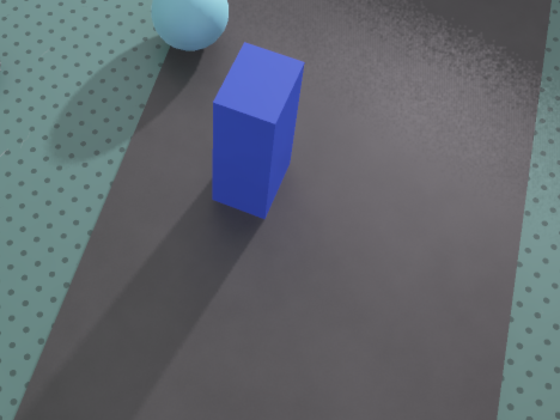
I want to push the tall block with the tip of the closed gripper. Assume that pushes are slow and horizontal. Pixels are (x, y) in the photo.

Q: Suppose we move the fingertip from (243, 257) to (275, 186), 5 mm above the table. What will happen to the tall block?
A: It slides, and turns counterclockwise by about 40° (seen from above).
